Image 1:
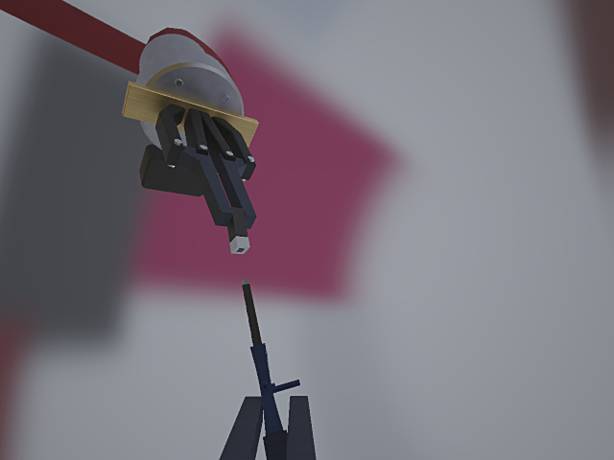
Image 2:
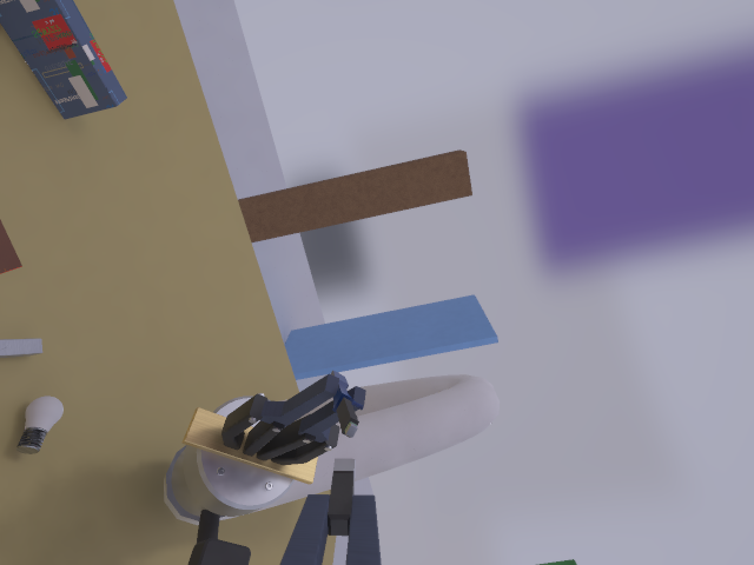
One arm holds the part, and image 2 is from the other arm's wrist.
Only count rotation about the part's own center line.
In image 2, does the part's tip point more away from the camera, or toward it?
toward

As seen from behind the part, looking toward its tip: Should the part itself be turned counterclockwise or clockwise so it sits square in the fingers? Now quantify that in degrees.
clockwise, 3°

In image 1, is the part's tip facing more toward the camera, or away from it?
away
